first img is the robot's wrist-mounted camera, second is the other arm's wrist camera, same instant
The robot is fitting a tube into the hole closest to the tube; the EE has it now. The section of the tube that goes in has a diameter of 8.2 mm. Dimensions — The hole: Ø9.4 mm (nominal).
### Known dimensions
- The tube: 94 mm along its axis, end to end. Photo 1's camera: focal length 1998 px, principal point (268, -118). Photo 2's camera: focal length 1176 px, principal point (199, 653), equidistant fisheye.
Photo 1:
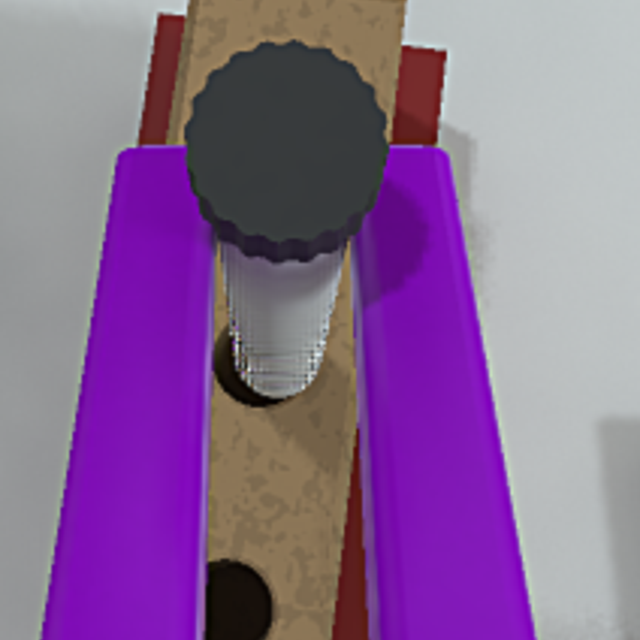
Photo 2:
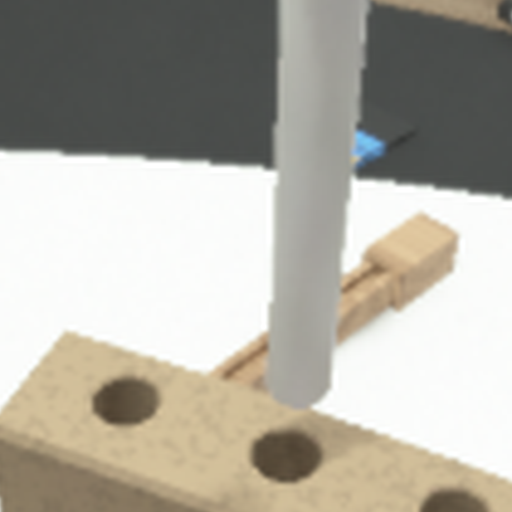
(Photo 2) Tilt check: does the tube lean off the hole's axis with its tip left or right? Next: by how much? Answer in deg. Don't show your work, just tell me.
0°
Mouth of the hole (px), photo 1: (259, 358)
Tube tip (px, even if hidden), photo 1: (278, 353)
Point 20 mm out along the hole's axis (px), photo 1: (258, 334)
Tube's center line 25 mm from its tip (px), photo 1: (279, 319)
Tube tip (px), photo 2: (298, 388)
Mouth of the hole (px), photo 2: (285, 453)
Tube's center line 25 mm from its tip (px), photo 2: (309, 230)
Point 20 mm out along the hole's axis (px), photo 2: (293, 341)
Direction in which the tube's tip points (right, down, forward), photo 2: [0.01, 0.54, 0.84]
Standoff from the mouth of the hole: 1.06 cm
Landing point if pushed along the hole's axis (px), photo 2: (293, 445)
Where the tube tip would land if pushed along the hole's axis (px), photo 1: (277, 365)
